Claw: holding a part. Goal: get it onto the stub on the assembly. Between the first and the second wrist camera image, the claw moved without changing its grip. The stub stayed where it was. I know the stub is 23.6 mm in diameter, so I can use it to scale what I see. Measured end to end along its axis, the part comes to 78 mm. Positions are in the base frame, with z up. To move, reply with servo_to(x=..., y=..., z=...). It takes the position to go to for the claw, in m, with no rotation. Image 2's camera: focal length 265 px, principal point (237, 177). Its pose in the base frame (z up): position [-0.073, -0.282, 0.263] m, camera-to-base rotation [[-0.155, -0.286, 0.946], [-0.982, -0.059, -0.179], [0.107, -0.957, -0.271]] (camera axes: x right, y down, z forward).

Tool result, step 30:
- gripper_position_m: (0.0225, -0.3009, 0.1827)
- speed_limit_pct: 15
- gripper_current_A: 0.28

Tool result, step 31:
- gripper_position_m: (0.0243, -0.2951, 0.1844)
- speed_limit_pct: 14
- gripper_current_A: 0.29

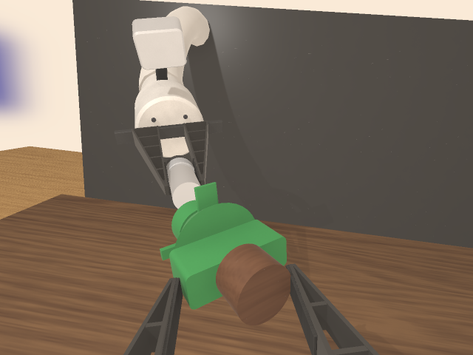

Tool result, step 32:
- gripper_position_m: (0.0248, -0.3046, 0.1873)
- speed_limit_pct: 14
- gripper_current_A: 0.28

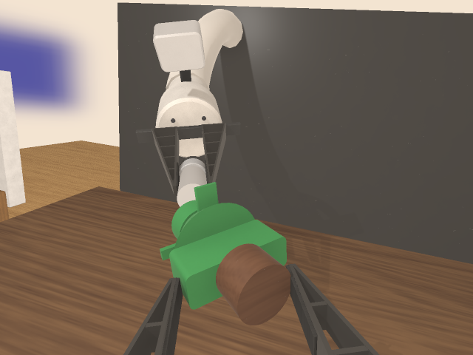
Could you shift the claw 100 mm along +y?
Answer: servo_to(x=0.0248, y=-0.2046, z=0.1873)
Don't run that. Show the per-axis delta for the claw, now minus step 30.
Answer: (0.0023, -0.0037, 0.0046)
